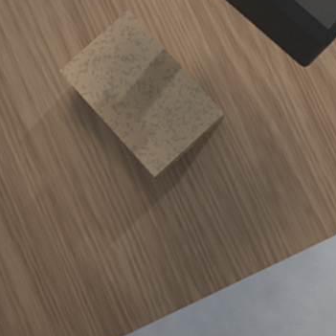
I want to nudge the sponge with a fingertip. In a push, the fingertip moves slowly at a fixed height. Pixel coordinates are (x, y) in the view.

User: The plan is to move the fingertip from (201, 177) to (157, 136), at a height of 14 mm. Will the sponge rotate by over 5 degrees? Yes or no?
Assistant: Yes
